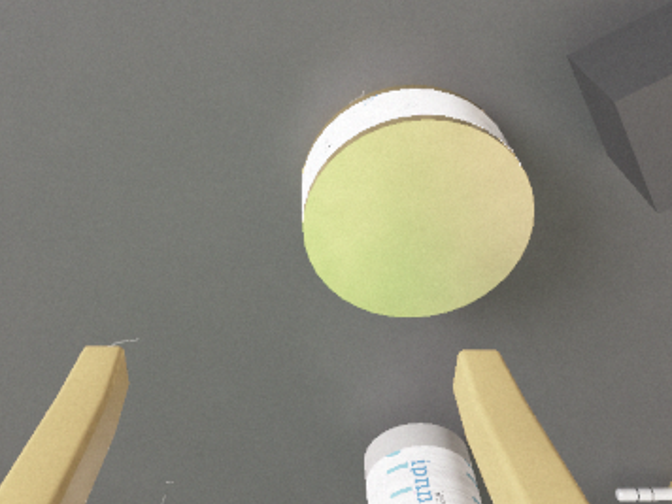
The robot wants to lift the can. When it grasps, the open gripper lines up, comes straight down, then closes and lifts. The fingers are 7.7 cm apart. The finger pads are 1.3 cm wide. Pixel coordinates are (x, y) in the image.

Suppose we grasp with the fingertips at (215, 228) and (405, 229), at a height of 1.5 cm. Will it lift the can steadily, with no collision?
No.
